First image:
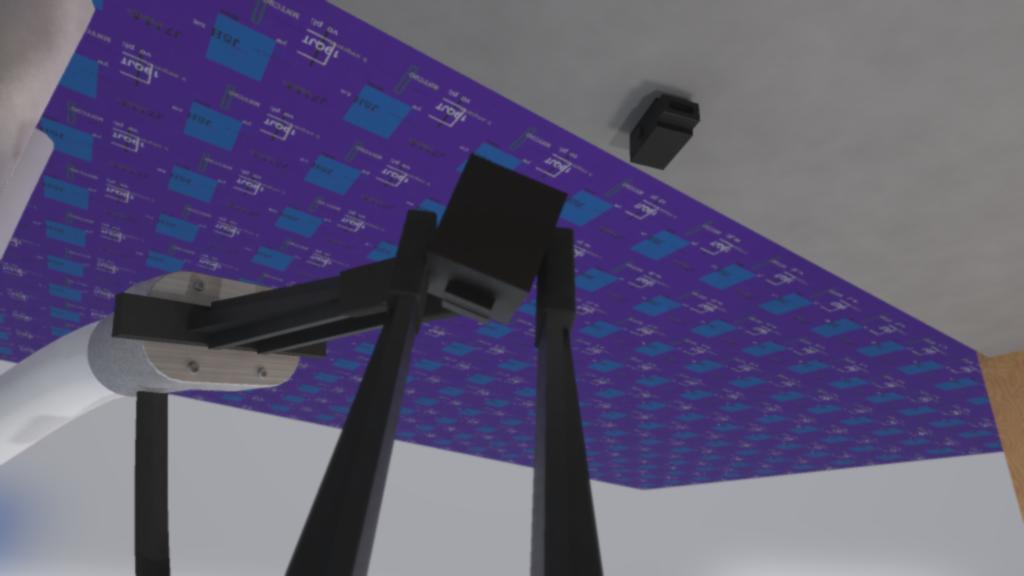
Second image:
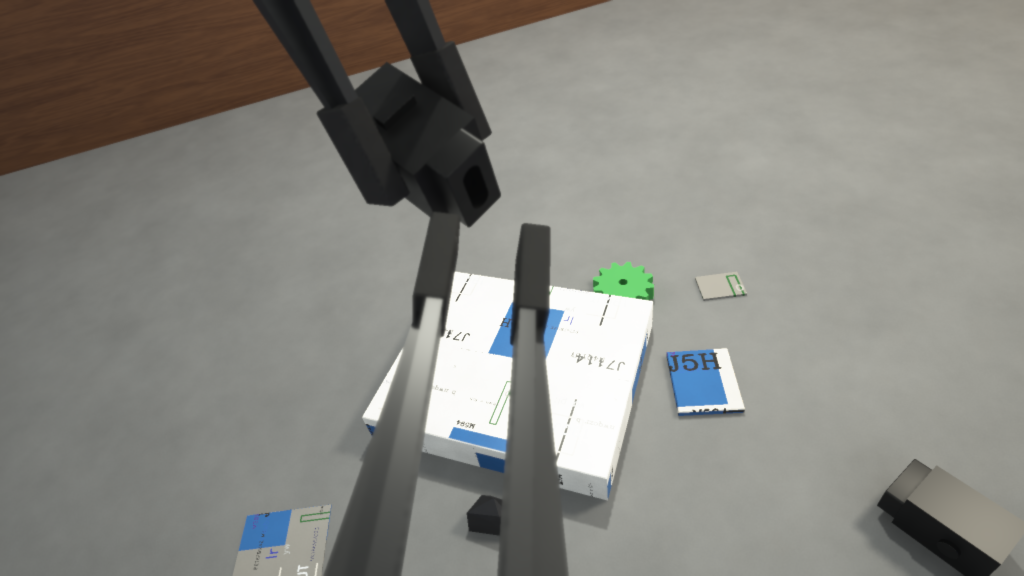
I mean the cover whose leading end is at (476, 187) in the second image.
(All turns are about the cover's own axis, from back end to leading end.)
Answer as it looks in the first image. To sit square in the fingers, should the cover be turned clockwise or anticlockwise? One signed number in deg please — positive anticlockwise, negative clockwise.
+15
